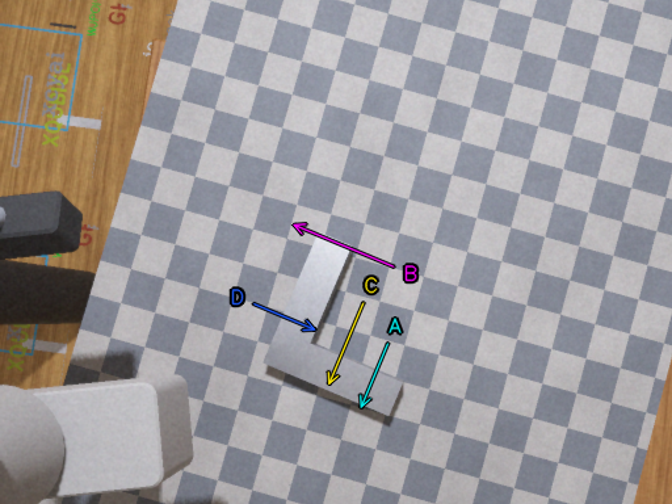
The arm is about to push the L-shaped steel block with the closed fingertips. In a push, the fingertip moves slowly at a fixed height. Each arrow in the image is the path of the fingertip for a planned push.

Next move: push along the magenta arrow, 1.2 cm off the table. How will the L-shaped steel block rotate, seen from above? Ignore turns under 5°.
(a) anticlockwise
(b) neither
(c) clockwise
a
